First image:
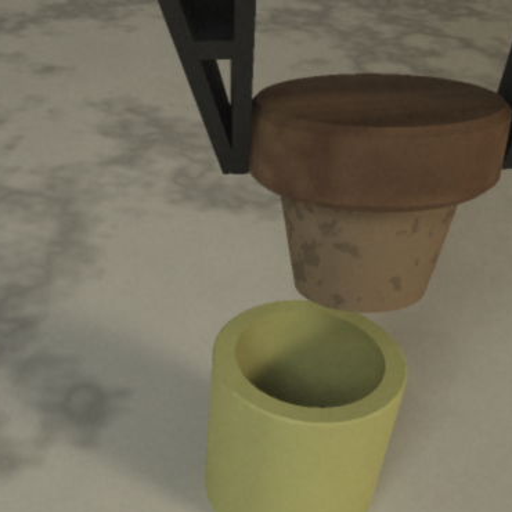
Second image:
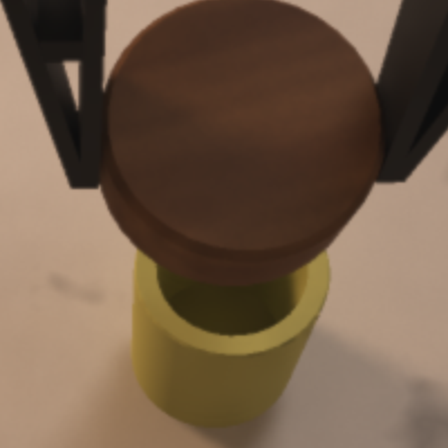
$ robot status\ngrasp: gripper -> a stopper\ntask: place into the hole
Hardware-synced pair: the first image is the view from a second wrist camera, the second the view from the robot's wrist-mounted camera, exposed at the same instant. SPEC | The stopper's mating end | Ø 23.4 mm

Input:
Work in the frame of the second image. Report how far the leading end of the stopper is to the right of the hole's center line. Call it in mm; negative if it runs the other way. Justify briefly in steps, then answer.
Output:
Bottom at (206, 216), hole at (231, 268)
Gap along the axis ≈ 13.9 mm
Pushed straight in, it lands at (197, 268)
Its miss has a component of 33.1 px left
Scale that way ≈ 6.42 px/mm
Offset = 33.1 / 6.42 = 5.2 mm
So: -5.2

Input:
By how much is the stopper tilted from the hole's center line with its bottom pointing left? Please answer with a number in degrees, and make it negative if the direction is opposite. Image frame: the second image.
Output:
+6

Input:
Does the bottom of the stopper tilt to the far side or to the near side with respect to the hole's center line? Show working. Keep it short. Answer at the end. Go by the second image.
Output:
Bottom at (206, 216)
20 mm back along its center line: (234, 145)
If it were straight, that would be at (222, 118)
The difference has a component of 22.3 px to the near side
At about 6.95 px/mm, that's 22.3 / 6.95 = 3.2 mm
Its upper end leans asin(3.2 / 20) = 9° that way, so its bottom points to the far side
So: Far side
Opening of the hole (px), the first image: (309, 356)
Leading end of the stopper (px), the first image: (359, 283)
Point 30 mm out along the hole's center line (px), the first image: (341, 178)
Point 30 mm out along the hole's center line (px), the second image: (261, 139)
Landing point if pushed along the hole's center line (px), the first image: (343, 357)

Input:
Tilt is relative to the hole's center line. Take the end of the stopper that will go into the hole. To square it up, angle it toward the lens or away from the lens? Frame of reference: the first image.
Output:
Away from the lens
